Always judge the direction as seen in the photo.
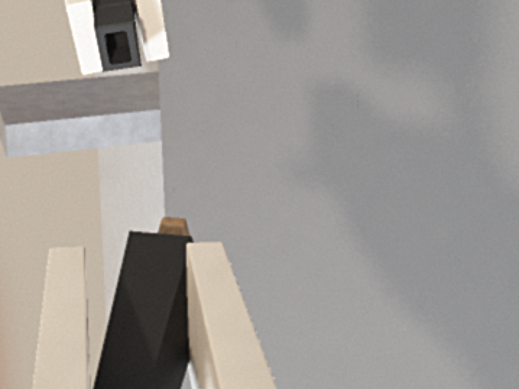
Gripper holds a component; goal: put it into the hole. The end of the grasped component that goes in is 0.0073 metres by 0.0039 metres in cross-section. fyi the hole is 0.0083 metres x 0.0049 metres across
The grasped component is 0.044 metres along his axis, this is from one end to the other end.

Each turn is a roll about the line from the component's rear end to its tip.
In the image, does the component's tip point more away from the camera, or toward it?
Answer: Away

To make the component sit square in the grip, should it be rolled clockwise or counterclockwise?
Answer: Clockwise

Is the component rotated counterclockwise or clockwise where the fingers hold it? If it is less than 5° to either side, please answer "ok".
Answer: Counterclockwise
